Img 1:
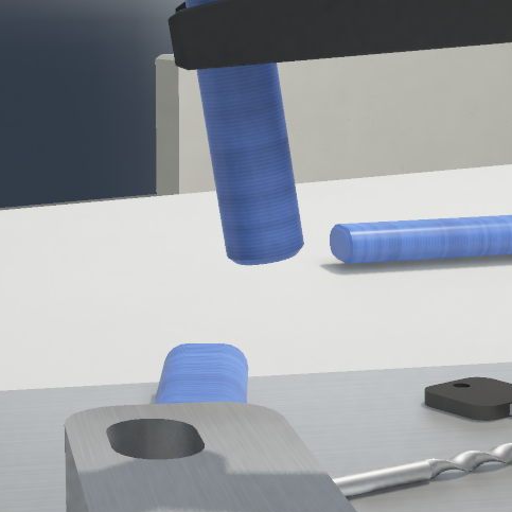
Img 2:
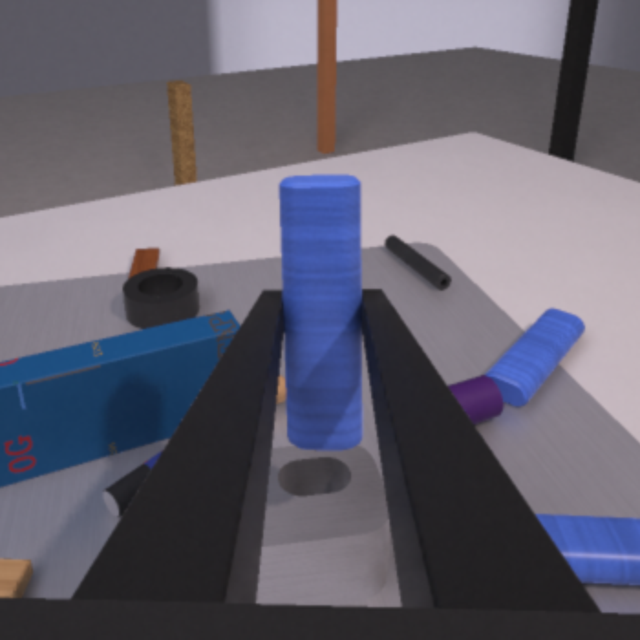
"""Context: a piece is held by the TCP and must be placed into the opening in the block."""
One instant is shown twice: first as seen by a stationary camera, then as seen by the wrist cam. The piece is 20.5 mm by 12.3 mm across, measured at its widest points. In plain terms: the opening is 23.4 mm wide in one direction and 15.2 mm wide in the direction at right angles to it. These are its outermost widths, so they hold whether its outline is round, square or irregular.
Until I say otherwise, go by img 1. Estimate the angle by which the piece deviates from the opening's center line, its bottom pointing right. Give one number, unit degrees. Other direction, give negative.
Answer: 9

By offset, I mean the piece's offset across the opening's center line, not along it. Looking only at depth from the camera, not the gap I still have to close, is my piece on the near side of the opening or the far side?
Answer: It's on the far side.

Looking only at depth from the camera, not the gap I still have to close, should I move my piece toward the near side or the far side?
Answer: Toward the near side.

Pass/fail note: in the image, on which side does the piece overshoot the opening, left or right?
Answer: Right

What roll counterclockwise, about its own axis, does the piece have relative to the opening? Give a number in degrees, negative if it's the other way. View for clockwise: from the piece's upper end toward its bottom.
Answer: -11
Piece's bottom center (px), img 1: (266, 251)
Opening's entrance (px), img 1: (154, 438)
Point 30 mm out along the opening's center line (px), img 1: (153, 258)
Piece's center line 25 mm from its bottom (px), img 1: (242, 98)
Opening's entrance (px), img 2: (314, 475)
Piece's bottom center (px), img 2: (324, 439)
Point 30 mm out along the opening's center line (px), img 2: (314, 398)
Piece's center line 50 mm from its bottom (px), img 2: (321, 264)
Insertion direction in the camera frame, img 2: [0.02, 0.93, 0.36]
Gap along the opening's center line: 31 mm
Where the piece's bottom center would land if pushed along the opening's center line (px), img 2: (323, 523)
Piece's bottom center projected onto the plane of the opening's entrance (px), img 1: (265, 434)
